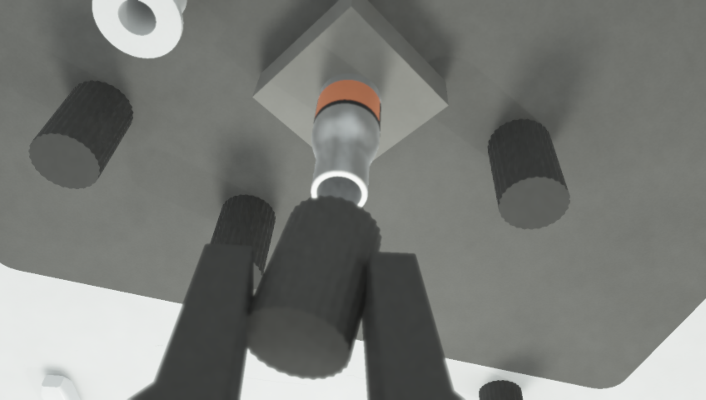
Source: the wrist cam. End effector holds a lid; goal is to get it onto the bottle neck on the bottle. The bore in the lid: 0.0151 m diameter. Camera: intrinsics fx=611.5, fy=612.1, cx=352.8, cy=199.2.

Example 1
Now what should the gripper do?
Tilt the lid's tail end 9 degrees right, pivoting on its leading end. Shift the lid 3.9 mm farther from the camera. Then guide it straight on.
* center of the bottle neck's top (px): [339, 193]
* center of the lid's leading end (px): [334, 232]
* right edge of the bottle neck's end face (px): [367, 197]
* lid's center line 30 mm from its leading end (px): [296, 342]
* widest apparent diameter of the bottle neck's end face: 57 px
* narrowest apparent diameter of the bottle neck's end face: 43 px
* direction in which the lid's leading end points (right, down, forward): [0.21, -0.63, 0.75]
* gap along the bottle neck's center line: 17.8 mm
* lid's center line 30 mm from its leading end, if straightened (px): [321, 345]
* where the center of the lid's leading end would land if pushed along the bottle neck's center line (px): [340, 181]
